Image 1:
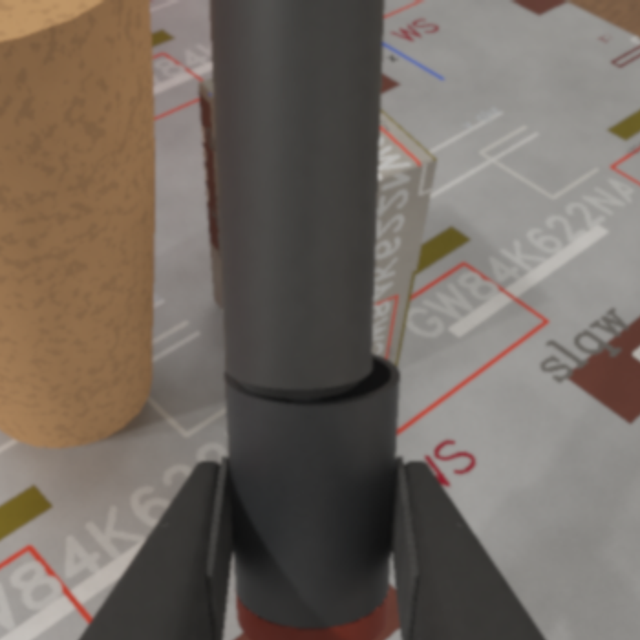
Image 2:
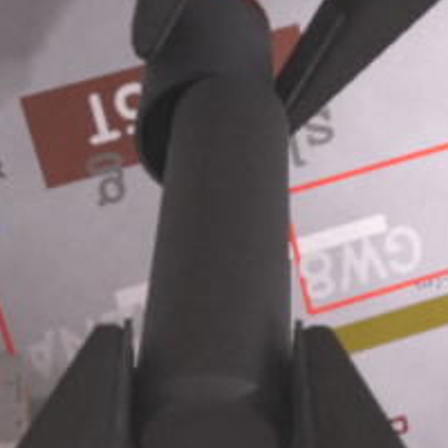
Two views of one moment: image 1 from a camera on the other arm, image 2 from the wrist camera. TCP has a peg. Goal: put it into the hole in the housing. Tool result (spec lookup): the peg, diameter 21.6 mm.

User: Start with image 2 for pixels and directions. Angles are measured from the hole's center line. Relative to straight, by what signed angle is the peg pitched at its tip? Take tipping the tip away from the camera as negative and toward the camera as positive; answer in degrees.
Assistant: +2°
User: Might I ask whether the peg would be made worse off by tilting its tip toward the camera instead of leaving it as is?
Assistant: Yes
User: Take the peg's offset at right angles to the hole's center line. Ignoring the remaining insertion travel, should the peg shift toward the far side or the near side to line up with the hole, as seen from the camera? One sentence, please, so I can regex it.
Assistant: It should shift toward the far side.
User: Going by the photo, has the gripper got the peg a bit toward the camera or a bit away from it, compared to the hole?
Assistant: A bit toward the camera, 4.6 mm.
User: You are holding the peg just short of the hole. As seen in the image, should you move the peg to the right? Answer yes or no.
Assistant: No
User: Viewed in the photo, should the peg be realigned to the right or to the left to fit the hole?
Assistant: Left
